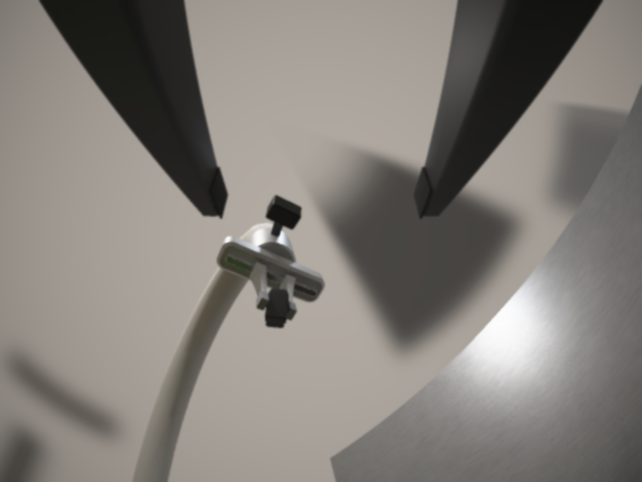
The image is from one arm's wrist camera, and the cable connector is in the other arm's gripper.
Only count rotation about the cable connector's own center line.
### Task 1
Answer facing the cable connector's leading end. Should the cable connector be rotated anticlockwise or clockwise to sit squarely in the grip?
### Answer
Clockwise

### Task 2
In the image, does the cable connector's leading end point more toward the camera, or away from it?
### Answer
Toward
